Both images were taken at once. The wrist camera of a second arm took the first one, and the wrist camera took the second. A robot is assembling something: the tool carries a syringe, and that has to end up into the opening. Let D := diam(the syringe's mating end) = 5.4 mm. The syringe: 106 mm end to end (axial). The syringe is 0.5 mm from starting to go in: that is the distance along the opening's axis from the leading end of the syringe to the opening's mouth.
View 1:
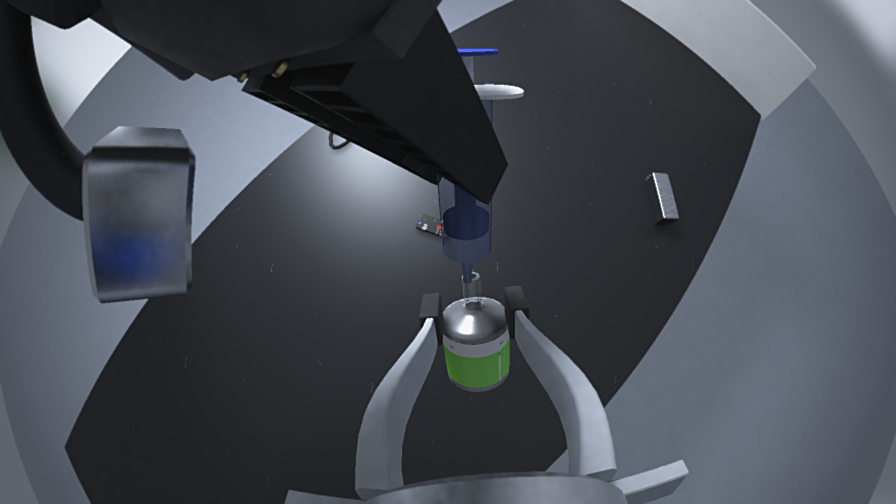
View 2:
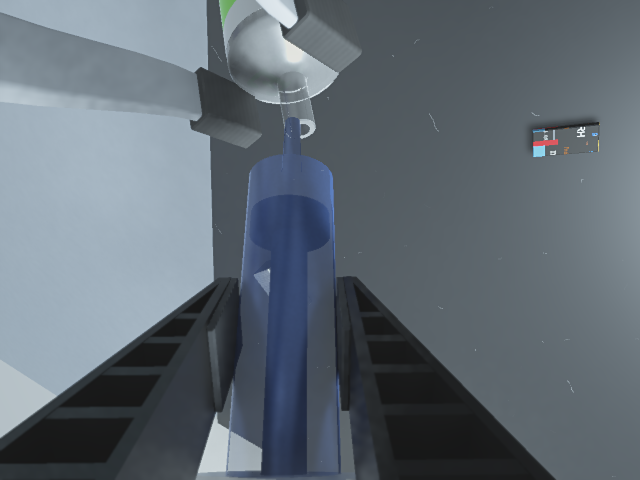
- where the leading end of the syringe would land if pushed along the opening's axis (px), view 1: (467, 281)
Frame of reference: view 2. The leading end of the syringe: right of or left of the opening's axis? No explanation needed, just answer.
left
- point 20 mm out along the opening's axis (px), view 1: (467, 240)
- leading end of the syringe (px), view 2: (292, 122)
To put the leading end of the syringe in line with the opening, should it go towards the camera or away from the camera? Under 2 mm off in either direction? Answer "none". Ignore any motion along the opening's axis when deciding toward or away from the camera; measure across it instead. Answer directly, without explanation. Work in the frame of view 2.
away
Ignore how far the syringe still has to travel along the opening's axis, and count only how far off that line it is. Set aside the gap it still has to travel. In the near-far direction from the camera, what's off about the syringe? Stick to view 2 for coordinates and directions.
It's too near the camera.
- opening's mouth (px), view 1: (470, 276)
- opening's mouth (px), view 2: (300, 130)
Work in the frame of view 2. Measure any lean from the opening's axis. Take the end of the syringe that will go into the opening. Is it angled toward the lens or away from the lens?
Away from the lens
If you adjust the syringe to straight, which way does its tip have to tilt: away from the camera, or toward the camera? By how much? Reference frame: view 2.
Toward the camera, 6 degrees
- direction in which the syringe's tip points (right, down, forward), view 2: [-0.01, -0.89, 0.45]
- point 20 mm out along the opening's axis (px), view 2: (311, 187)
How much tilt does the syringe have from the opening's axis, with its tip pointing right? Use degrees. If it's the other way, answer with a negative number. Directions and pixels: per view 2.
9
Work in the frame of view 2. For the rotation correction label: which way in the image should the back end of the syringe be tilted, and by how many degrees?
Right, 9°
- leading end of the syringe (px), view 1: (467, 280)
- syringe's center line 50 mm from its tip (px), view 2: (288, 283)
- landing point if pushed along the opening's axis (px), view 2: (292, 120)
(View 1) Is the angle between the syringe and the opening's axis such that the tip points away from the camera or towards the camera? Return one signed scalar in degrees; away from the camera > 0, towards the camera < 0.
11
